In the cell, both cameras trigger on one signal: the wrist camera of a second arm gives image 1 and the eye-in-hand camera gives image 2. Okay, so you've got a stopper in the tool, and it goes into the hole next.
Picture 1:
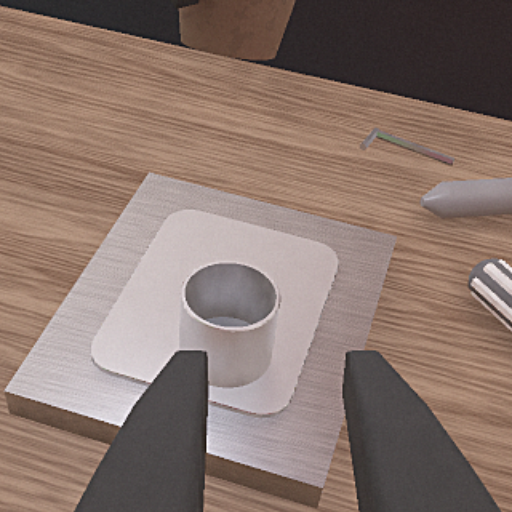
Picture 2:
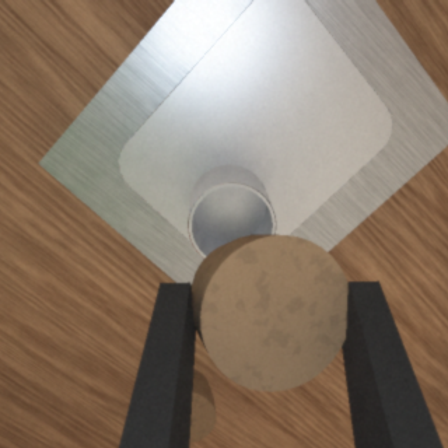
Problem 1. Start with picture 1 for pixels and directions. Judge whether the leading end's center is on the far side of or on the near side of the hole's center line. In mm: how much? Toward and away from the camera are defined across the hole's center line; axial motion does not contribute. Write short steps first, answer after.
Picture 1: leading end at (228, 48), hole at (230, 294)
Picture 2: leading end at (241, 292), hole at (232, 227)
Let g be the gap along the axis, d the offset away from picture 1's camera, and s the offset to the right in picture 1
s ≈ -6.5 mm
In picture 1 it looks 64.6 mm out along the axis: 0.72 g + 0.69 d + 0.01 s = 64.6
In picture 2 it looks 15.9 mm out along the axis: 0.32 g - 0.75 d + 0.59 s = 15.9
Solving: g = 81.6 mm, d = 8.5 mm
Answer: 8.5 mm to the far side
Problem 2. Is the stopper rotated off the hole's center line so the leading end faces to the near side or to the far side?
Near side
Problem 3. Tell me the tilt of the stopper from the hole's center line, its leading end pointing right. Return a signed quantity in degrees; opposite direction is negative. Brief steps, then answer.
Leading end at (228, 48)
10 mm back along its center line: (234, 7)
If it were straight, that would be at (230, 10)
The difference has a component of 2.7 px right
At about 3.88 px/mm, that's 2.7 / 3.88 = 0.7 mm
Its back end leans asin(0.7 / 10) = 4° that way, so its leading end points left
Answer: -4
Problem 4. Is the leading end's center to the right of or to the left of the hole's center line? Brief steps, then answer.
Leading end at (228, 48), hole at (230, 294)
Gap along the axis ≈ 81.9 mm
Pushed straight in, it lands at (213, 275)
Its miss has a component of 19.2 px left
Scale that way ≈ 2.94 px/mm
Offset = 19.2 / 2.94 = 6.5 mm
Answer: Left
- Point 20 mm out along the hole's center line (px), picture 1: (234, 248)
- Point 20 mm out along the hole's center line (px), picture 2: (235, 245)
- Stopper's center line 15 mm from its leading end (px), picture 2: (260, 304)
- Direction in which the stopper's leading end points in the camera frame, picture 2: [-0.30, -0.26, 0.92]
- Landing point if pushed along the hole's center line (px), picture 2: (228, 200)
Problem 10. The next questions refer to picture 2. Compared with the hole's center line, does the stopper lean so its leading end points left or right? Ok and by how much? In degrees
14° left
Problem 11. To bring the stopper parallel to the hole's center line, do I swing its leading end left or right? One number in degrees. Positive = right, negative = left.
14
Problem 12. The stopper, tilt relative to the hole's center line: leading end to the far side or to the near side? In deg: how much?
12° to the far side
